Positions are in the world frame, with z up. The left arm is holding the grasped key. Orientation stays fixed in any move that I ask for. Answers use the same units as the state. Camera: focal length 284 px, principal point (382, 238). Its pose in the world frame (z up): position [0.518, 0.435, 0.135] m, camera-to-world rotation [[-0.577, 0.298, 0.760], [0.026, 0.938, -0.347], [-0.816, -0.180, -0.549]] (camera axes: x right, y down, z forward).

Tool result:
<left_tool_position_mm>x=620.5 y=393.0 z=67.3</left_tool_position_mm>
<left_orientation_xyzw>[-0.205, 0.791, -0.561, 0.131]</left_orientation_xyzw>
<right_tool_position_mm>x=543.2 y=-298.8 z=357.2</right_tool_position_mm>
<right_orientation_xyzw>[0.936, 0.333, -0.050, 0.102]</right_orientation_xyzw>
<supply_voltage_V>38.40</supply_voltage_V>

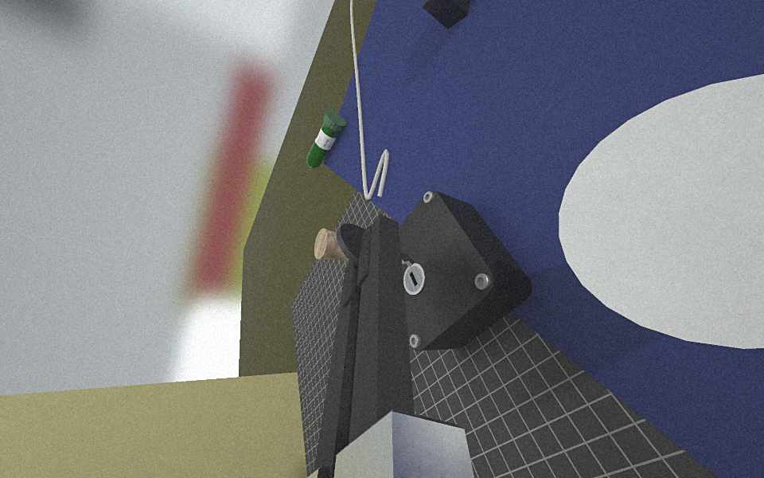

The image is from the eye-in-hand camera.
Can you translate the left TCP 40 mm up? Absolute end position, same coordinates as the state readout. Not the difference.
x=620.5 y=393.0 z=107.3
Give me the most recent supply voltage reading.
38.40 V
